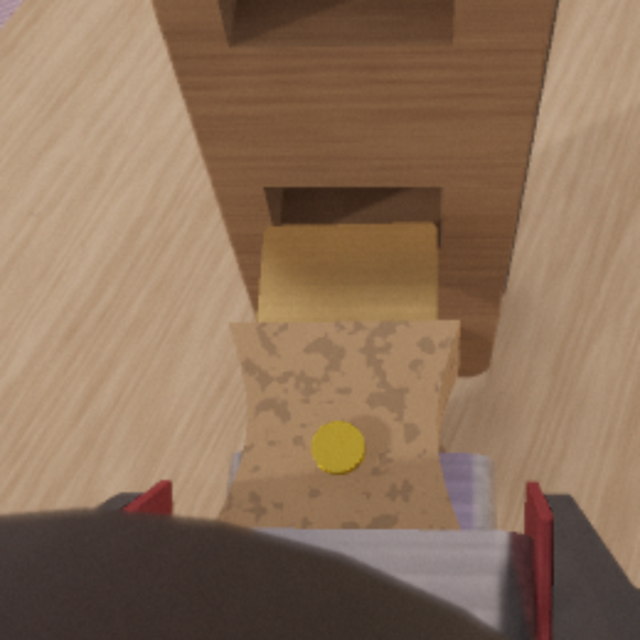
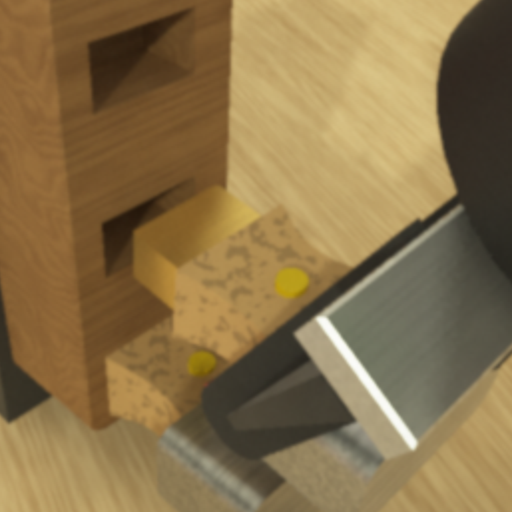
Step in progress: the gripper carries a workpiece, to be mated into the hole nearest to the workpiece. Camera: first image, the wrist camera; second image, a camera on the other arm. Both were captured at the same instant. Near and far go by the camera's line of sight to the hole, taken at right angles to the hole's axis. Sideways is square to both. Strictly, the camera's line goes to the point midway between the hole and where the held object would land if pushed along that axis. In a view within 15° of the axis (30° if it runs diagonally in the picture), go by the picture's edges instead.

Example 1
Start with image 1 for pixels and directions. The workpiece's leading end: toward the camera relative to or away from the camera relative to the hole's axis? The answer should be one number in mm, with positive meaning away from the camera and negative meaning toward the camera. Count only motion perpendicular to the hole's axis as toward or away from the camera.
-3.6
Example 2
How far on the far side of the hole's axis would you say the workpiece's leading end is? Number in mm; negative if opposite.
-3.6
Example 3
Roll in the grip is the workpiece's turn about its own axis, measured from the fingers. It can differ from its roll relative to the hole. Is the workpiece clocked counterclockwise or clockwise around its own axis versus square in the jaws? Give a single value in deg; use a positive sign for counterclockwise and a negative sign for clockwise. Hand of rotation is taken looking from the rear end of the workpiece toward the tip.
0.0
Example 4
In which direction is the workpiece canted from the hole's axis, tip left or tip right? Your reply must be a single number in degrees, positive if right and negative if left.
-0.9
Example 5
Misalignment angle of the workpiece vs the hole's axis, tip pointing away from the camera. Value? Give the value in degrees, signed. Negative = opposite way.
-6.3
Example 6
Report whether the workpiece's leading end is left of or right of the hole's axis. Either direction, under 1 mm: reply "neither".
neither
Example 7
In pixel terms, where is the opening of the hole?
[356, 218]
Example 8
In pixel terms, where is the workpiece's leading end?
[354, 245]
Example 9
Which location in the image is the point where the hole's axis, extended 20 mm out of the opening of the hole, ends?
[351, 329]
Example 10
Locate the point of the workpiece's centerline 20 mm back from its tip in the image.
[350, 370]
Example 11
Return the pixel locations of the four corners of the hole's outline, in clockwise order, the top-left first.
[262, 186], [445, 186], [442, 247], [277, 247]
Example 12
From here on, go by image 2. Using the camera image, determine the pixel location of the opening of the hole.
[151, 226]
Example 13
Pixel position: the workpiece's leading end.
[174, 227]
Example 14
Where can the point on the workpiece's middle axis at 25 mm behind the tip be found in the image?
[254, 290]
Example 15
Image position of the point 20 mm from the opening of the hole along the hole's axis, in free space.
[212, 266]
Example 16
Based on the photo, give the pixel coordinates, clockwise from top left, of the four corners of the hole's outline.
[101, 223], [194, 175], [194, 228], [105, 278]
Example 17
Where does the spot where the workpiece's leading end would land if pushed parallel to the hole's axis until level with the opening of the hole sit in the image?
[151, 213]
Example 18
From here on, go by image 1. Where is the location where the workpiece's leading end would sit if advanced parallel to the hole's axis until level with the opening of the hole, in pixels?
[356, 204]
